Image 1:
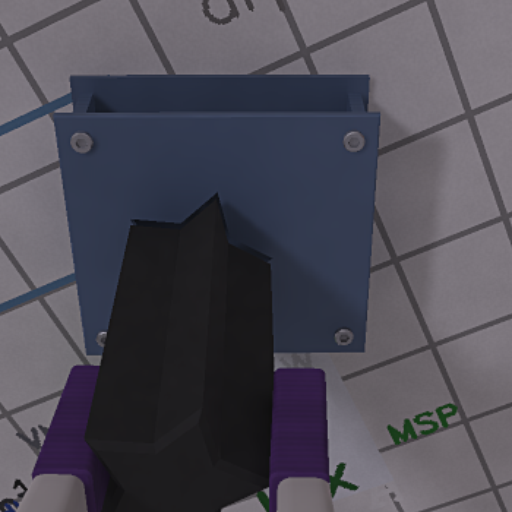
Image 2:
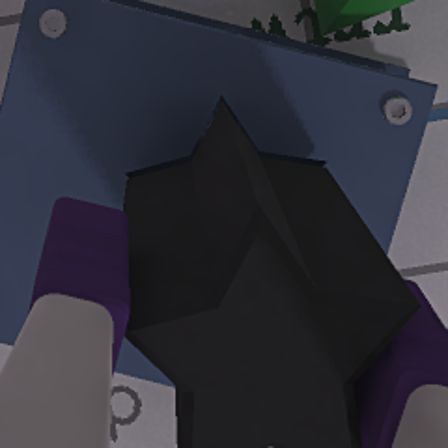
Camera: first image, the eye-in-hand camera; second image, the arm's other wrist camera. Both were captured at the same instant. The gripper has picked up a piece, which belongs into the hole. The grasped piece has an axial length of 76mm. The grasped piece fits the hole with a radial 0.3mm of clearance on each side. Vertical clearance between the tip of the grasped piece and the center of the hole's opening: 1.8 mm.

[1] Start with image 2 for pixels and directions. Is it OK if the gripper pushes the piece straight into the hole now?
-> Yes. It's lined up and straight, so slide it straight in.

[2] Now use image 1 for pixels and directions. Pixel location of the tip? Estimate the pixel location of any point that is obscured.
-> (195, 262)

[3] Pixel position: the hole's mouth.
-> (196, 259)

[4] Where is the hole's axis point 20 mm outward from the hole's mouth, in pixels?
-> (192, 305)

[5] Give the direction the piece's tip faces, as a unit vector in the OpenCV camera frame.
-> [-0.03, -0.58, 0.81]

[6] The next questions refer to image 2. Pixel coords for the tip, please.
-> (227, 203)

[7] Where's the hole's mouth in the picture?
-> (227, 199)

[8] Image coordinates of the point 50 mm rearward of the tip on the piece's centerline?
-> (249, 292)

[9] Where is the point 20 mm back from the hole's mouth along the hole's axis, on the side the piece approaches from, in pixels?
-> (234, 228)

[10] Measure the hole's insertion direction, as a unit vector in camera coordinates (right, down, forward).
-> [0.05, -0.17, 0.98]

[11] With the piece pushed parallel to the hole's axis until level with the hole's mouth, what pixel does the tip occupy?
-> (226, 201)

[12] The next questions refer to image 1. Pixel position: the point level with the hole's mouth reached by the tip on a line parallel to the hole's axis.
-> (196, 258)
